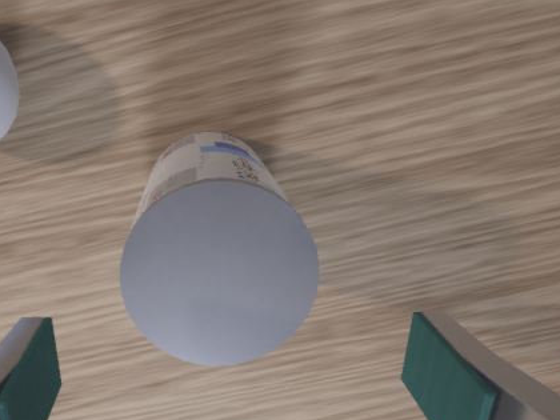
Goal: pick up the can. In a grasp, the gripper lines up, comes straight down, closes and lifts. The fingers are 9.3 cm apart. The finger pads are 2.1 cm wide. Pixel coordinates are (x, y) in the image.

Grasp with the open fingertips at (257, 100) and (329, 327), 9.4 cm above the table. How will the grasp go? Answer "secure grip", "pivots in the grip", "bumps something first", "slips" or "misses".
slips
